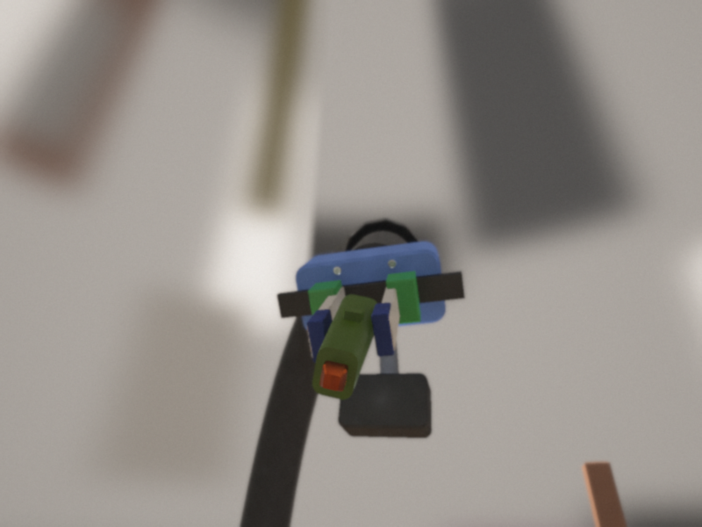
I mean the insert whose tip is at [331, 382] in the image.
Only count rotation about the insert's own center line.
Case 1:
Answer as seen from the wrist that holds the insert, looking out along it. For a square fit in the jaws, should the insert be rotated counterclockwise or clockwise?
Clockwise
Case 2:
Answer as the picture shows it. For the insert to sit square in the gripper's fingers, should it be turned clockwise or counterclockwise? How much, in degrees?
Counterclockwise, 18.7°
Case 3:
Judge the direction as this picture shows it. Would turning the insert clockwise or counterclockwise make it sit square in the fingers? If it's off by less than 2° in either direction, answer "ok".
Counterclockwise
